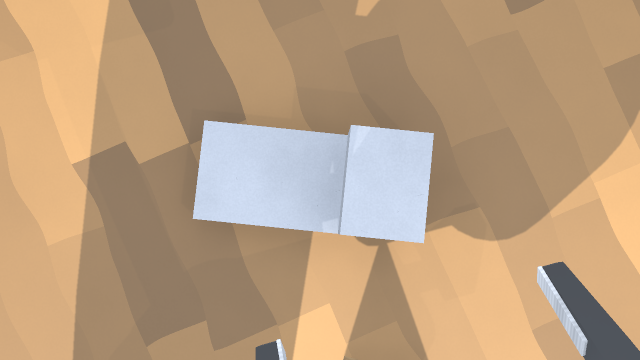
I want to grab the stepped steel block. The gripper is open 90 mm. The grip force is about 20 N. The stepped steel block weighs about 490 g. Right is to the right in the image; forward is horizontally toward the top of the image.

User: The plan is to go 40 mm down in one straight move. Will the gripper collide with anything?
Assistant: Yes.
